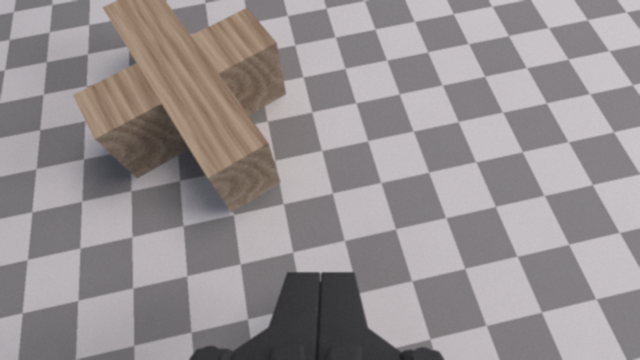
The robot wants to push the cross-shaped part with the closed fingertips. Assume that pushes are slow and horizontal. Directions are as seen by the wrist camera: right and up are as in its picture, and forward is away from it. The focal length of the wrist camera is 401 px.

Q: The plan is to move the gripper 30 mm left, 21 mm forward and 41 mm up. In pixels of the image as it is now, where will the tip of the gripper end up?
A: (223, 138)

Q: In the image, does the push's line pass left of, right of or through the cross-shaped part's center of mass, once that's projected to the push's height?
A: Through it

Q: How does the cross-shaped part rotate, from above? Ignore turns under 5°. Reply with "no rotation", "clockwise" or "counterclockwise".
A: no rotation
